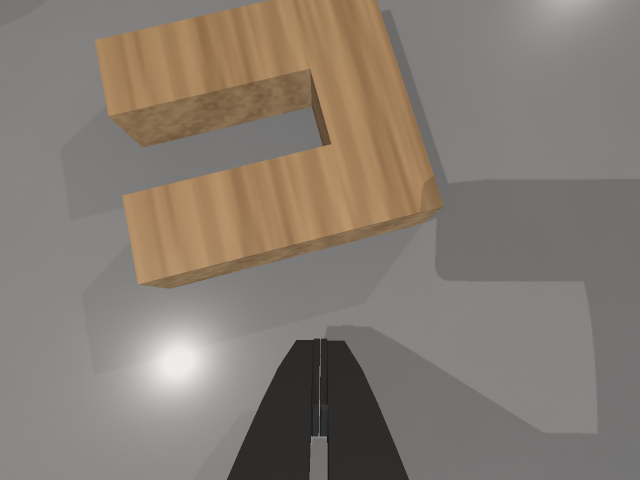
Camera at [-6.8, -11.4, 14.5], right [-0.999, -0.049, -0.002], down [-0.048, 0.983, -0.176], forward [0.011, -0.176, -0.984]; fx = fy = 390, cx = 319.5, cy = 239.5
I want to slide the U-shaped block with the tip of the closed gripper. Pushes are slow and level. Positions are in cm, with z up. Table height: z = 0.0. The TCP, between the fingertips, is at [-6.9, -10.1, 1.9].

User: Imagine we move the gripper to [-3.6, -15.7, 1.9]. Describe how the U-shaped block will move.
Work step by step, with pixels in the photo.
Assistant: The push goes from [320, 351] to [233, 175].
In the photo, it goes mostly up.
The center of mass is at [278, 133]. Projected to the push's height, it's at [277, 126].
The push's line passes left of the center of mass.
Pushing up, left of the center of mass, turns it clockwise.
Answer: It slides, and turns clockwise by about 20° (seen from above).

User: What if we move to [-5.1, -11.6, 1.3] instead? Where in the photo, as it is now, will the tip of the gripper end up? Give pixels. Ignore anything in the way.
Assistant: [270, 300]

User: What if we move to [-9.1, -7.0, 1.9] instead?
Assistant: [391, 463]
